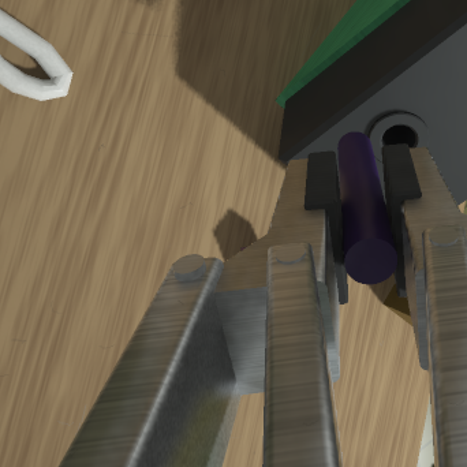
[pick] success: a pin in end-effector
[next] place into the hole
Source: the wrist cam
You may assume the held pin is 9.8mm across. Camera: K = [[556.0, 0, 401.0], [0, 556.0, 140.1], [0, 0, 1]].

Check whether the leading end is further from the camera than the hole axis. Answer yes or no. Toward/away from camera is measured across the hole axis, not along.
No
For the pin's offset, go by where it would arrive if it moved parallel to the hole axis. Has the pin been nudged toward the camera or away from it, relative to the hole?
Toward it
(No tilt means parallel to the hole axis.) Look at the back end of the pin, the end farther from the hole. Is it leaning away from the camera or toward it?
Toward it
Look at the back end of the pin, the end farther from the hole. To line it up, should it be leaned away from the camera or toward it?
Away
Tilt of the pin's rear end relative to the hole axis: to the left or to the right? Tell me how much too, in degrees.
Right, 2°
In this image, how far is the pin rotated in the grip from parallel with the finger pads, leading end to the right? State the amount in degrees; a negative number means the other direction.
-1
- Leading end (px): (354, 147)
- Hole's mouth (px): (399, 140)
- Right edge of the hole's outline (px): (416, 138)
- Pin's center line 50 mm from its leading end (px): (367, 232)
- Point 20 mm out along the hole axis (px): (407, 177)
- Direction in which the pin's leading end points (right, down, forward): [-0.13, -0.33, 0.93]
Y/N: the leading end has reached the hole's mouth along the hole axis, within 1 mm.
No
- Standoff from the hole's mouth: 10.8 mm
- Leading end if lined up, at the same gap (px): (403, 159)
